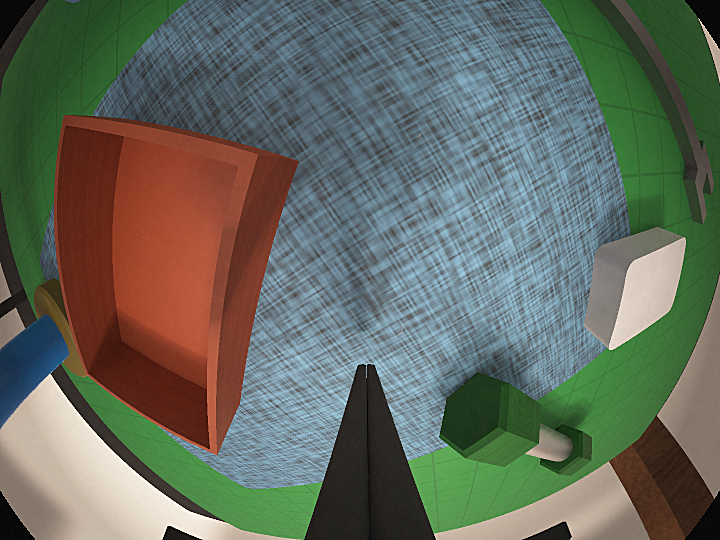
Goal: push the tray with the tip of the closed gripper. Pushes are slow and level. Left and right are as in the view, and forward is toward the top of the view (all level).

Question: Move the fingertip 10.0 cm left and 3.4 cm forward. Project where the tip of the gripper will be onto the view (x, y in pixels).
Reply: (149, 292)

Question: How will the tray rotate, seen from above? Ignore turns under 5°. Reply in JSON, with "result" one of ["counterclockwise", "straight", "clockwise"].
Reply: {"result": "straight"}
